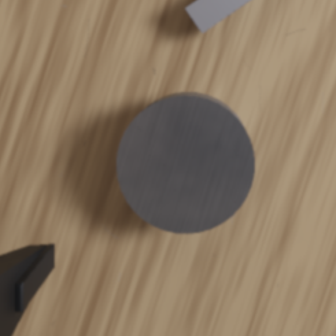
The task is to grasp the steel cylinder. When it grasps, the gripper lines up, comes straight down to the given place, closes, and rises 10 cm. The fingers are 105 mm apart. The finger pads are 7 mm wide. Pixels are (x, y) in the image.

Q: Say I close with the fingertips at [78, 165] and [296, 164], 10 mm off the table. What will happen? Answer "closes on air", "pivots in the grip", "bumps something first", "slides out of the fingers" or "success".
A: success
